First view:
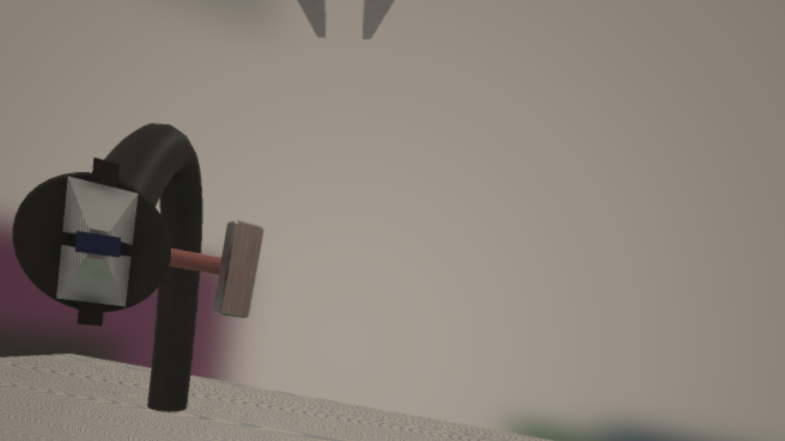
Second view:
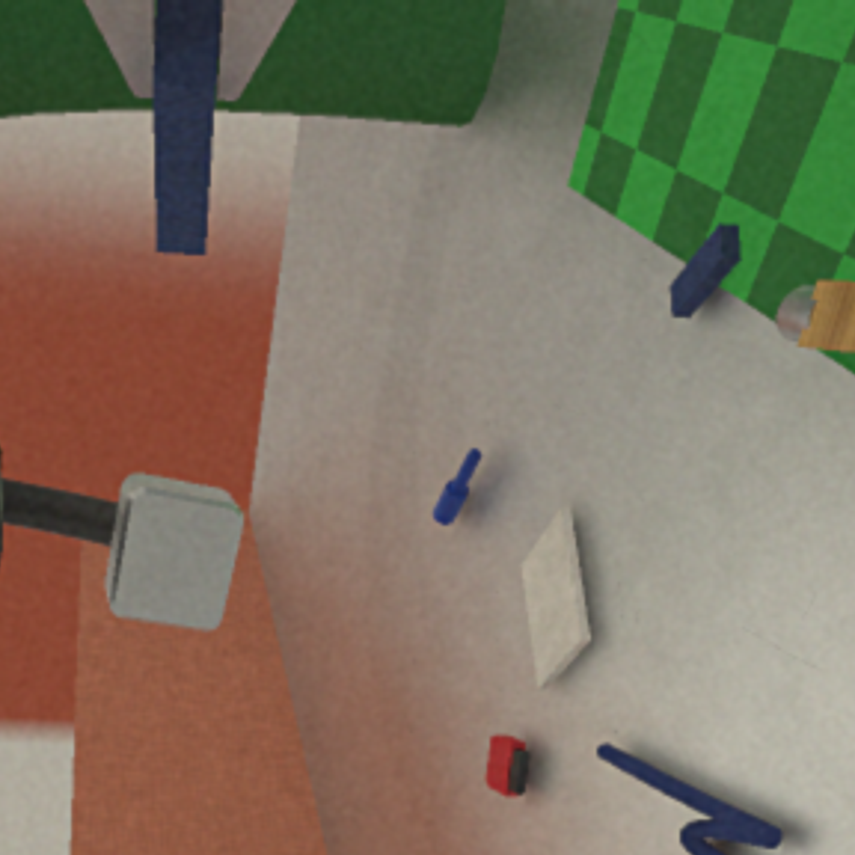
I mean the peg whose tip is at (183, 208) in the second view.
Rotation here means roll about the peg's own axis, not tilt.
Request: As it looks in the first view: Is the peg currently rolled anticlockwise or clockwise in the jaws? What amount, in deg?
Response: Anticlockwise, 2 degrees

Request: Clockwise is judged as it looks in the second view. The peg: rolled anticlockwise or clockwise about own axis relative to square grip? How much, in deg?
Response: Clockwise, 2 degrees
